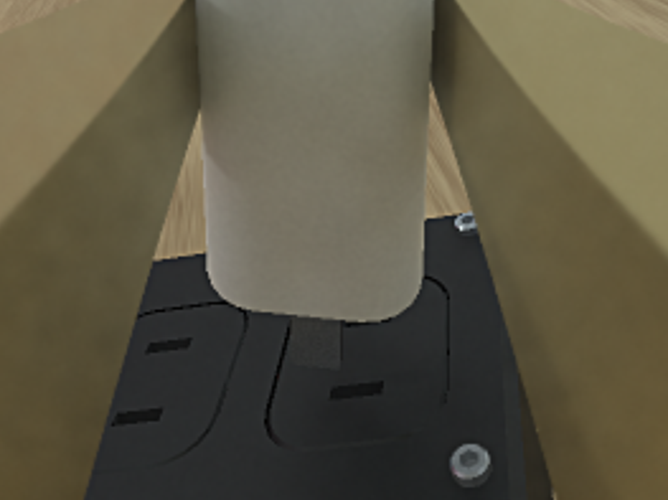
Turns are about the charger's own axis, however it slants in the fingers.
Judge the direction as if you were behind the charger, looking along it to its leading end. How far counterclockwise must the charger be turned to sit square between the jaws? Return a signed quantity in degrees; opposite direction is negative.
+7
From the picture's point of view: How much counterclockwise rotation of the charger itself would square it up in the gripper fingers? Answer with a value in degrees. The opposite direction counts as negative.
+7
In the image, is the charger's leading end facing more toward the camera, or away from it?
Away
